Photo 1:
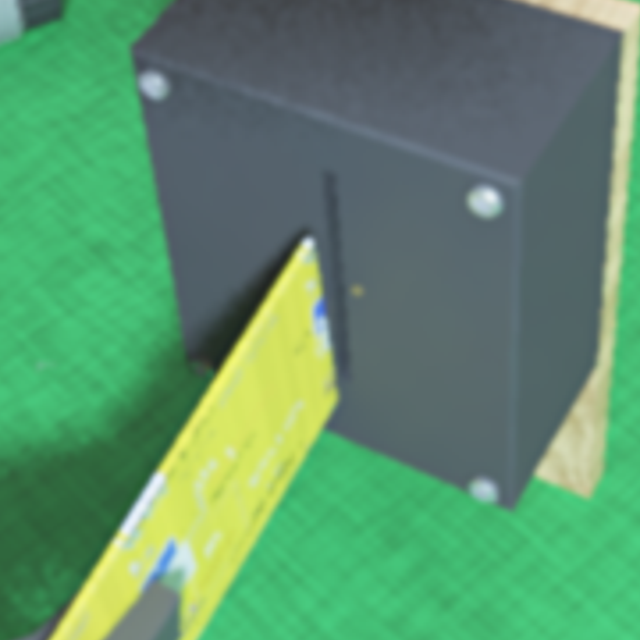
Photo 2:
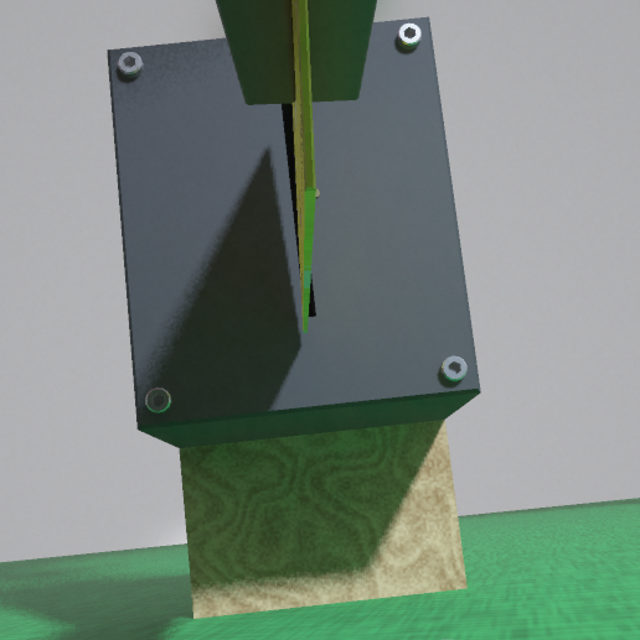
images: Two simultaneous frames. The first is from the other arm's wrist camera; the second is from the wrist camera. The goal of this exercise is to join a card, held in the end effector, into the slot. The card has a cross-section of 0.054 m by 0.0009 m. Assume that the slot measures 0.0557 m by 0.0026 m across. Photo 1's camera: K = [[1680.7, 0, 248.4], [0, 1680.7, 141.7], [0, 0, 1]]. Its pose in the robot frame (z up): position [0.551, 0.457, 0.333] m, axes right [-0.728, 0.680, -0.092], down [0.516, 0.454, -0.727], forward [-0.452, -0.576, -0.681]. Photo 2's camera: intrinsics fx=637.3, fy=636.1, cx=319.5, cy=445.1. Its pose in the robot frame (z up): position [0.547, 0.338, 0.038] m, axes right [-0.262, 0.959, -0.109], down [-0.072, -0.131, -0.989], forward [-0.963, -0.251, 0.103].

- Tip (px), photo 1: [323, 324]
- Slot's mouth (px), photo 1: [337, 282]
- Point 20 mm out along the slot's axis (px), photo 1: [280, 359]
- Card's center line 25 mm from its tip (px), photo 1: [255, 436]
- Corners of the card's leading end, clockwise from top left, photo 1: [308, 243], [313, 245], [336, 394], [332, 393]
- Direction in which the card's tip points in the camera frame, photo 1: [0.49, -0.72, 0.48]
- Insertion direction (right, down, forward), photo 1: [0.53, -0.62, 0.59]
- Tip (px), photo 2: [299, 205]
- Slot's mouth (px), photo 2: [297, 195]
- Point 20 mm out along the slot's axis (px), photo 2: [293, 144]
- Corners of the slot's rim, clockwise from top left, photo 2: [278, 79], [289, 78], [316, 316], [304, 317]
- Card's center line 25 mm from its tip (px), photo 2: [298, 157]
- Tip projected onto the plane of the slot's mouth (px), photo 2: [300, 218]
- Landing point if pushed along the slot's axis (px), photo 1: [340, 301]

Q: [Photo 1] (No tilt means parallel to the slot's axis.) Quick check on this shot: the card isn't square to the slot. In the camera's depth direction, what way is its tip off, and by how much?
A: Toward the camera, 7.4°

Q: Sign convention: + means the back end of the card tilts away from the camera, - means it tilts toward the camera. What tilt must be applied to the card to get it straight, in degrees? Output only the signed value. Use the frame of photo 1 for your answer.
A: -7.4

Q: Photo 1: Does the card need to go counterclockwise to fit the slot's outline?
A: Yes

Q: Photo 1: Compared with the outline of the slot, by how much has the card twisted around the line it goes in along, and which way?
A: Clockwise, 3.5°.

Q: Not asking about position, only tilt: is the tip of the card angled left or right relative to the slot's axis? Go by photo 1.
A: Left

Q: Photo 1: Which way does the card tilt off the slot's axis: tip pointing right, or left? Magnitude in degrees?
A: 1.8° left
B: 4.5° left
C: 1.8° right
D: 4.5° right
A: B

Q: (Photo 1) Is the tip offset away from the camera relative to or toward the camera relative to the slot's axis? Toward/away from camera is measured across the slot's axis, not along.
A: Away

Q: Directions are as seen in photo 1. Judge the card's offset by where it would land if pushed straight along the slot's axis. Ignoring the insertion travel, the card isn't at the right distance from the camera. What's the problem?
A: It's too far from the camera.
